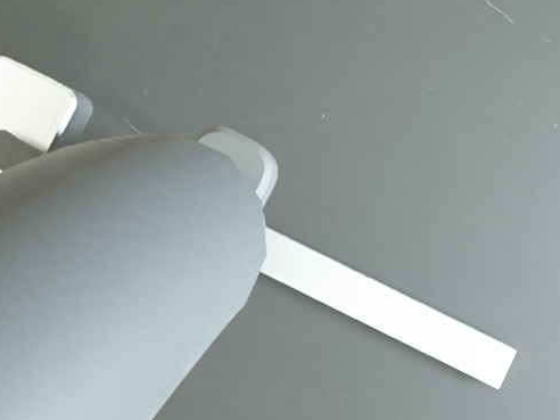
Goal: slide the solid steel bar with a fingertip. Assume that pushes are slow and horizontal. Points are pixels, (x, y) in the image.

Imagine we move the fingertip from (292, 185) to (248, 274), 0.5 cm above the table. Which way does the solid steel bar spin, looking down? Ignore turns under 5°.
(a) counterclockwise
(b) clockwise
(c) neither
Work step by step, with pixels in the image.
In the image, it goes mostly down.
The center of mass is at (380, 306).
The push's line passes left of the center of mass.
Pushing down, left of the center of mass, turns it counterclockwise.
Answer: a
